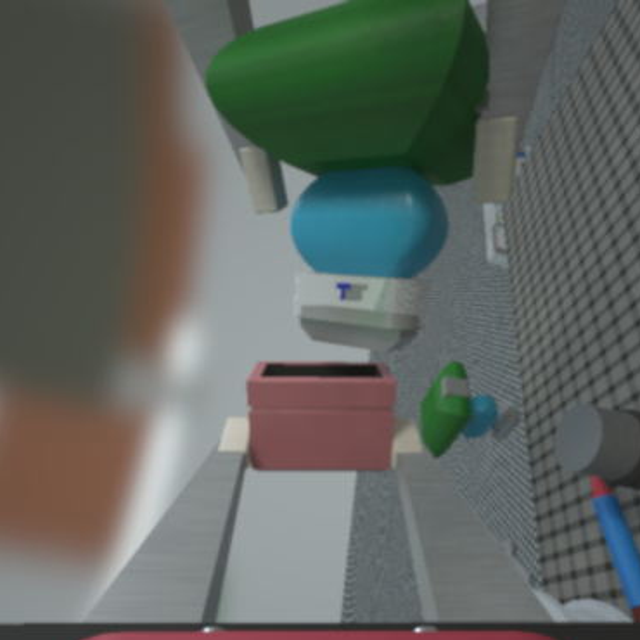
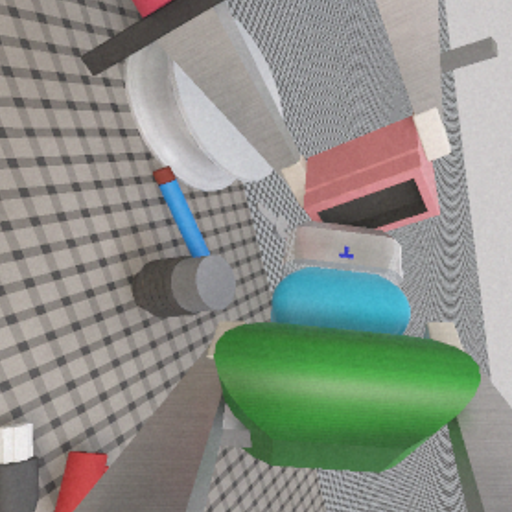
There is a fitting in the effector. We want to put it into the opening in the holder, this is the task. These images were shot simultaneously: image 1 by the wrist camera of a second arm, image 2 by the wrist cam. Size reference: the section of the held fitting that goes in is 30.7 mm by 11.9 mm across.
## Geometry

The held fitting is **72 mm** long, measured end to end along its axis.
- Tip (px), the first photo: (355, 344)
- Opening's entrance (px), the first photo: (321, 370)
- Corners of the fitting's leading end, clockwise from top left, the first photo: (312, 340), (329, 338), (400, 349), (386, 352)
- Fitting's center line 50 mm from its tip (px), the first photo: (374, 141)
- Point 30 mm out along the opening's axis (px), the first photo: (322, 260)
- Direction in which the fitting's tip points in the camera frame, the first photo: [-0.07, 0.95, 0.29]
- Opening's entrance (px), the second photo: (372, 212)
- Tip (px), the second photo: (343, 234)
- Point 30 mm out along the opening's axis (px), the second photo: (374, 283)
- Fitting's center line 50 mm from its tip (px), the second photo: (336, 377)
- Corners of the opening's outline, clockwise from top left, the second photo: (316, 212), (414, 178), (428, 211), (336, 241)
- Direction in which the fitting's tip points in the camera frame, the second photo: [0.04, -0.88, 0.48]
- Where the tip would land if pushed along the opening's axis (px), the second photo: (343, 217)
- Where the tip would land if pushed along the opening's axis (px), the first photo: (354, 372)

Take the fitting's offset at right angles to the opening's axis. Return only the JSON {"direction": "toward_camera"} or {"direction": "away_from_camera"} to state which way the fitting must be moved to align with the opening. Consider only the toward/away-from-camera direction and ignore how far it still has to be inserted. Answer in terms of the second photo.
{"direction": "toward_camera"}

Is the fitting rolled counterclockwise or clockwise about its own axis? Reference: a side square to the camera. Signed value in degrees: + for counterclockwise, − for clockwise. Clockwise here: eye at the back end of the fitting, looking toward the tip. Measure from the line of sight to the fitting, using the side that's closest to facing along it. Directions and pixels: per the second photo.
-6

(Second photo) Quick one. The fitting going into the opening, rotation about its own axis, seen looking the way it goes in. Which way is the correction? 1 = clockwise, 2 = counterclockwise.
2

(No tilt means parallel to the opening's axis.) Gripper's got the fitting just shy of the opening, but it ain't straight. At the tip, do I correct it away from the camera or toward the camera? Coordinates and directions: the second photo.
Away

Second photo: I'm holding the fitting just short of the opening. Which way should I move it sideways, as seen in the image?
Right.

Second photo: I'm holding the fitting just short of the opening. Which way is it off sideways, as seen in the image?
Left.

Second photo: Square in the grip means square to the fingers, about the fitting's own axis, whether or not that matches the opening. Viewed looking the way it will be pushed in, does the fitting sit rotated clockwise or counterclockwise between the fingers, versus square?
clockwise

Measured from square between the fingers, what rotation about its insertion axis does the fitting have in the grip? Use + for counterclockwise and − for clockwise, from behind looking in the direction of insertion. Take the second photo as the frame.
-7°
